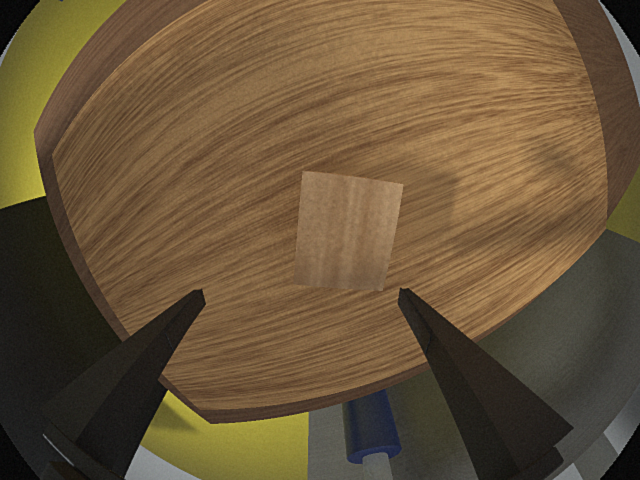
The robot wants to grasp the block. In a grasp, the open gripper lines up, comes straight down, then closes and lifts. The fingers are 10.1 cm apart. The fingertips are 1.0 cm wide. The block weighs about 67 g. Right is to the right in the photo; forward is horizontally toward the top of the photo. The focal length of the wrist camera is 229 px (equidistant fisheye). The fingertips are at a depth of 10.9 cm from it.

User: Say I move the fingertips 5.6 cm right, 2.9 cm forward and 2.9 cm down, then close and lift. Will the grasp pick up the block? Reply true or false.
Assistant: false

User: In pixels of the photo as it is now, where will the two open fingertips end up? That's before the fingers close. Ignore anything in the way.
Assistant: [309, 227] and [465, 227]
